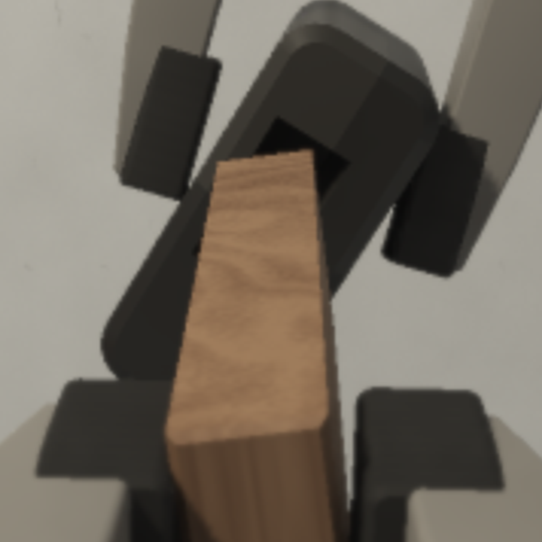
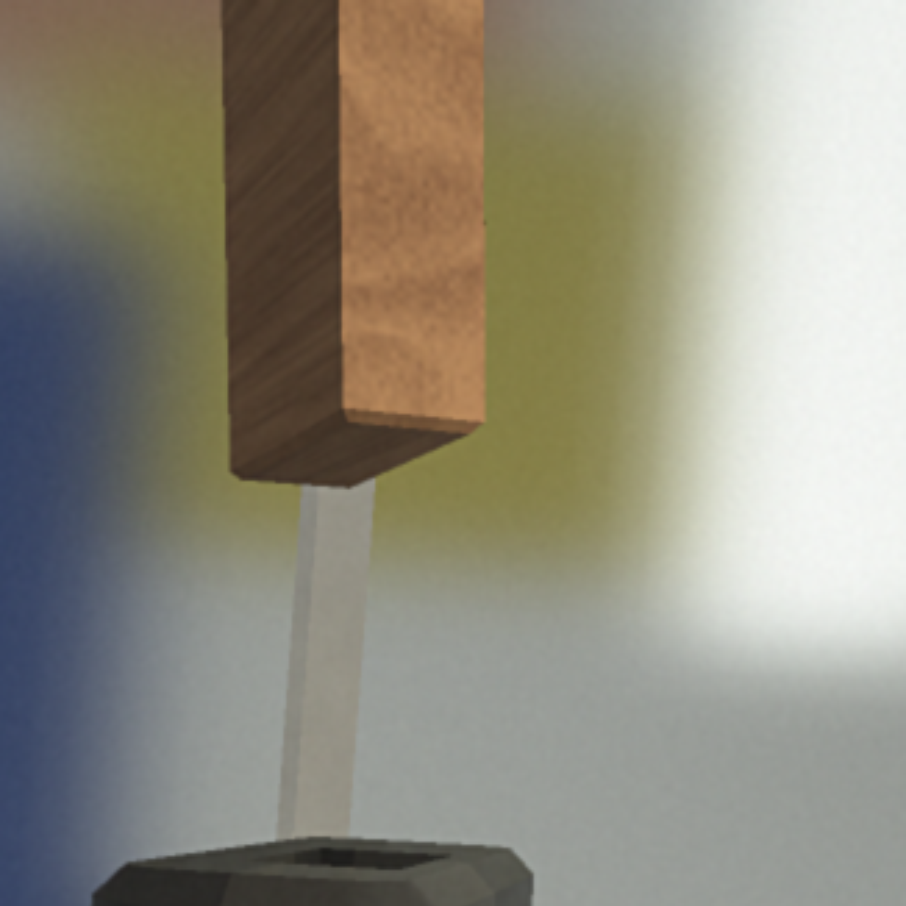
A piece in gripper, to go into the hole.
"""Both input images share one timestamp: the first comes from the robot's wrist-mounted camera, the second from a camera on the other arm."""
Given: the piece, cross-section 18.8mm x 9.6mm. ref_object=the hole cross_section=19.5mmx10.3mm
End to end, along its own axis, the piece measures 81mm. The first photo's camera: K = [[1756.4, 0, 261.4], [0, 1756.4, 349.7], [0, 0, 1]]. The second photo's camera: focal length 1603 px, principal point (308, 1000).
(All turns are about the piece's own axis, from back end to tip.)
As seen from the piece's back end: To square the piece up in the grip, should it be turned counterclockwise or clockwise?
clockwise
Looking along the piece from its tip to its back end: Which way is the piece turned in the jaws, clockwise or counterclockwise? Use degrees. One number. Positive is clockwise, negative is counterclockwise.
9
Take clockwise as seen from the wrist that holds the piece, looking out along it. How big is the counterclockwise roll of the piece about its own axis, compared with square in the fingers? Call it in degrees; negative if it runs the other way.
9
